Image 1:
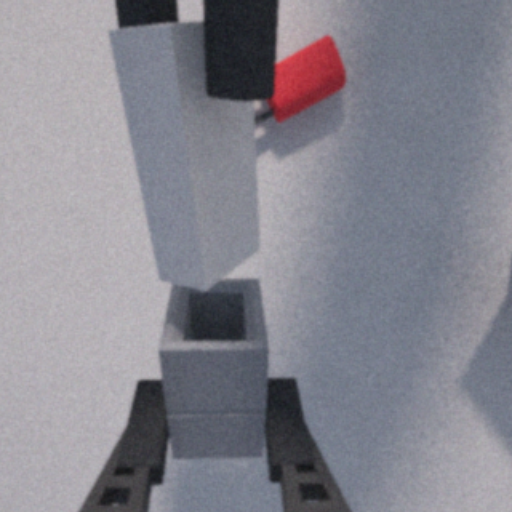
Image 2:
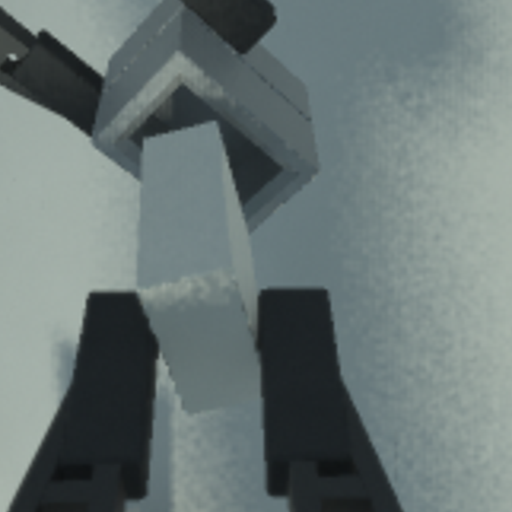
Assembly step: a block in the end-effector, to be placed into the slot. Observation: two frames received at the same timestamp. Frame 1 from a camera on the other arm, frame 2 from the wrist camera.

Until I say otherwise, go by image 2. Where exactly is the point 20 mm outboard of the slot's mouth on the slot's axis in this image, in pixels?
(205, 224)

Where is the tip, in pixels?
(198, 188)

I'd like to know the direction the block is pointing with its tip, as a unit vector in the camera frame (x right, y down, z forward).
[-0.08, -0.60, 0.79]

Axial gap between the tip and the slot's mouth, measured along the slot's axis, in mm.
12.1 mm

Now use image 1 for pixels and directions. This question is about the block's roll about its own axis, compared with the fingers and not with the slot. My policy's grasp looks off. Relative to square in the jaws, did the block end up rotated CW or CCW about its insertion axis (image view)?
CCW

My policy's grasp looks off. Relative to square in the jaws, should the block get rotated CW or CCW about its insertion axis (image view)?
CW

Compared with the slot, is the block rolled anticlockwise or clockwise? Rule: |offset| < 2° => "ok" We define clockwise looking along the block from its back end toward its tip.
clockwise

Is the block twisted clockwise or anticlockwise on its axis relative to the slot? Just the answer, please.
clockwise

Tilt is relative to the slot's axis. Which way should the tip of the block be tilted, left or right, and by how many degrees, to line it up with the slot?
Left, 5 degrees

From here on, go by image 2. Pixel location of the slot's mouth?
(207, 159)

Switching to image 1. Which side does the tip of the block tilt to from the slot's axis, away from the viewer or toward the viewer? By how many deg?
0°

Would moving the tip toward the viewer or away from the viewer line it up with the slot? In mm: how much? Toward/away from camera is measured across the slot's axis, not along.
2.0 mm away

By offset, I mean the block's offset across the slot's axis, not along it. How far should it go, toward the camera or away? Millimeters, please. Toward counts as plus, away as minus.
-2.0 mm

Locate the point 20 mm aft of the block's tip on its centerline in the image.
(200, 166)

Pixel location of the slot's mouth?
(215, 308)

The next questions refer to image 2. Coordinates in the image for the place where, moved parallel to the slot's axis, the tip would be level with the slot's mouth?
(199, 151)

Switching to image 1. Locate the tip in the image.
(212, 265)

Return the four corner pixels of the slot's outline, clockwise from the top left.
(188, 286), (243, 285), (247, 336), (181, 336)

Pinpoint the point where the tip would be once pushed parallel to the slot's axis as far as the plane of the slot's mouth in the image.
(213, 313)

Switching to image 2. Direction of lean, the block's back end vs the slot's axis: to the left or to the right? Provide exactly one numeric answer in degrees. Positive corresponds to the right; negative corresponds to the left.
3
